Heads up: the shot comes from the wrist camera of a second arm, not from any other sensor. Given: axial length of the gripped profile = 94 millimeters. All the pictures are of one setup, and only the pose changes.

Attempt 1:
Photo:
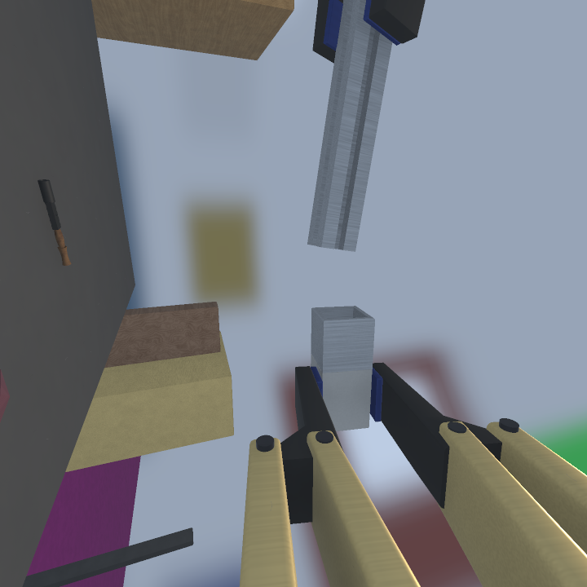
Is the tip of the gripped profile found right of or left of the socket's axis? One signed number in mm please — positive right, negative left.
-5.2

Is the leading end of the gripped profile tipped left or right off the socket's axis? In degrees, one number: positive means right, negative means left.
-8

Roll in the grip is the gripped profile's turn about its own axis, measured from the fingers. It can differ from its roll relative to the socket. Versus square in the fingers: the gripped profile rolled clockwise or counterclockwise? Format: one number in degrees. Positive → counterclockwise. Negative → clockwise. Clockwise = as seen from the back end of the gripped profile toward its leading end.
-17

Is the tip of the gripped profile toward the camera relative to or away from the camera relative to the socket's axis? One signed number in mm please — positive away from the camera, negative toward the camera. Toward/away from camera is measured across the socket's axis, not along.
6.0

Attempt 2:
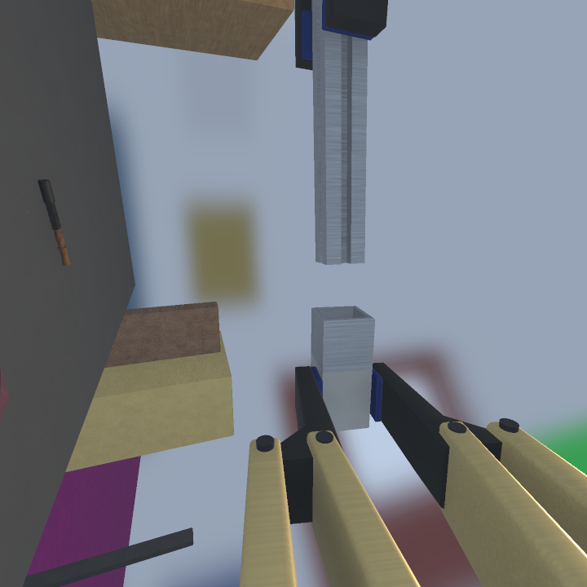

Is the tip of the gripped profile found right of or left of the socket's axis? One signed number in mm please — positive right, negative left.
-1.6

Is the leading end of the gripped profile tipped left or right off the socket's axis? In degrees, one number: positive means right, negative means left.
2

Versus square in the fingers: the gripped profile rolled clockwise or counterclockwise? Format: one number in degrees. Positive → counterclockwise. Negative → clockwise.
-7

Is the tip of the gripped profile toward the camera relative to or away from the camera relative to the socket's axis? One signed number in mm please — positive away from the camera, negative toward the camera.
-0.5

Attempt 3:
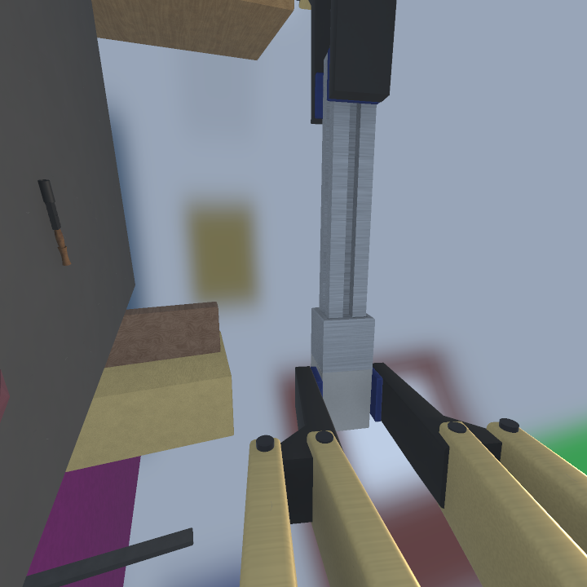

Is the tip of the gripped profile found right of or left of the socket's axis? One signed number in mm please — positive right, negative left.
0.0

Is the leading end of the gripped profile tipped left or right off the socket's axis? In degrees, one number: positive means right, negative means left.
0

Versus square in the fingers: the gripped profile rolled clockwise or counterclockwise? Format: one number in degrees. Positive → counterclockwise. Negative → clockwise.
0

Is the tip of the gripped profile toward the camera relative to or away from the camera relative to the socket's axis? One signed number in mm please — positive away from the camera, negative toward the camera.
0.0

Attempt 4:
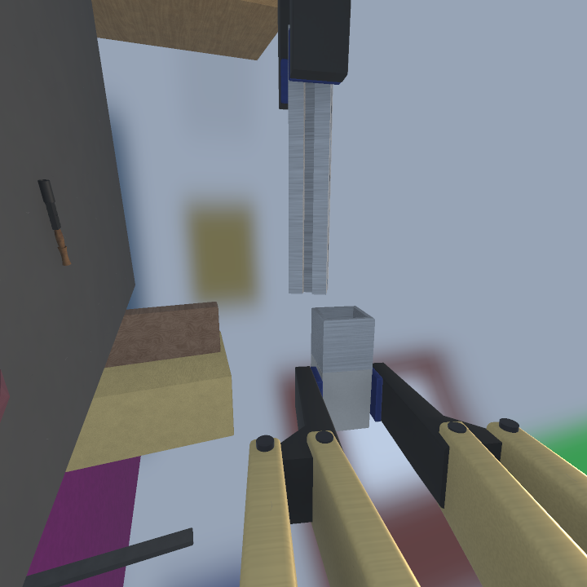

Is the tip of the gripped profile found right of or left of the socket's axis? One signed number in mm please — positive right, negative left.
-13.5

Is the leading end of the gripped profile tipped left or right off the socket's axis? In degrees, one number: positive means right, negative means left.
0

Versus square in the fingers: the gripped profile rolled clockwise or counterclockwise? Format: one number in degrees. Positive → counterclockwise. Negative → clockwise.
-19

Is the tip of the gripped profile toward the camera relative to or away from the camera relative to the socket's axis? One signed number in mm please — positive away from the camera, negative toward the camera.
4.7
